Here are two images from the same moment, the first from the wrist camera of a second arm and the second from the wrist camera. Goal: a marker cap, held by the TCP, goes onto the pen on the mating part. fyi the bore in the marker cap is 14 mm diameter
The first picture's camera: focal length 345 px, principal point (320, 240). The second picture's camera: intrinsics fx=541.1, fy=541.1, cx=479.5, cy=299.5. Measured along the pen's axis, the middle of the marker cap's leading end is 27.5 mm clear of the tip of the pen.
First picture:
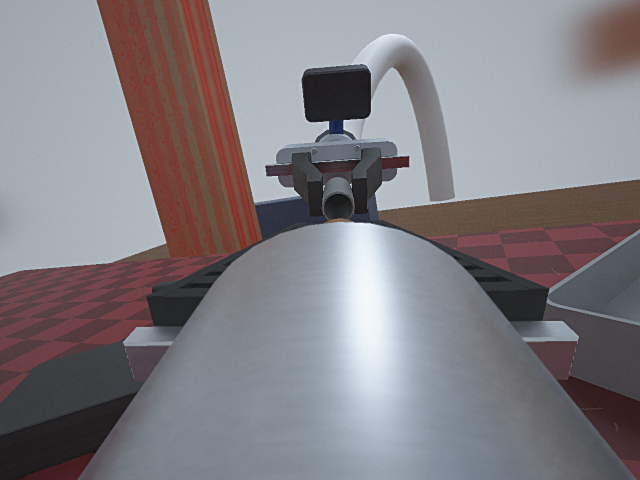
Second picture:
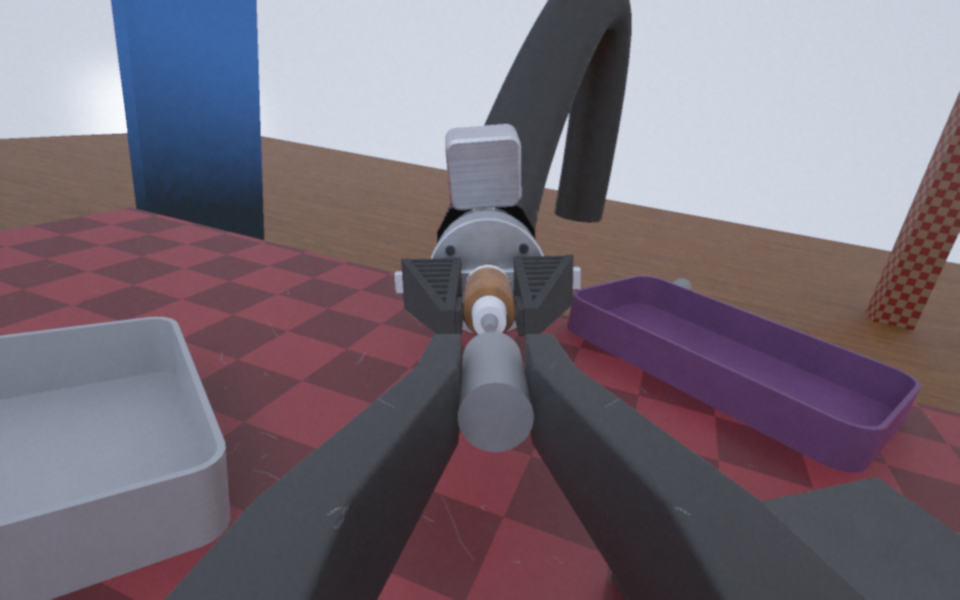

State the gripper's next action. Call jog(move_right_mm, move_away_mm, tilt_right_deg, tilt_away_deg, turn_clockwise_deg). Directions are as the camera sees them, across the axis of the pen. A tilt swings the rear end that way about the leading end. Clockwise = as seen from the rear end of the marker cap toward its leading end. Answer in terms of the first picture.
jog(0.2, -0.1, 0, 0, 0)
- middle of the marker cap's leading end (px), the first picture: (338, 208)
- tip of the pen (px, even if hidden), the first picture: (339, 226)
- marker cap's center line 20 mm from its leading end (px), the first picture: (337, 197)
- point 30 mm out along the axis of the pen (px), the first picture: (338, 206)
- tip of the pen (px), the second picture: (489, 329)
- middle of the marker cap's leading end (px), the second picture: (492, 358)
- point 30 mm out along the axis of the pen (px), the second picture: (491, 361)
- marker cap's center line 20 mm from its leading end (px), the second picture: (493, 387)
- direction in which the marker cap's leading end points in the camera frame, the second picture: [0.00, -0.24, 0.97]
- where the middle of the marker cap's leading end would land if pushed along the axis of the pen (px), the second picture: (490, 329)
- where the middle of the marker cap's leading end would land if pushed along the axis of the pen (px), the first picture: (338, 226)
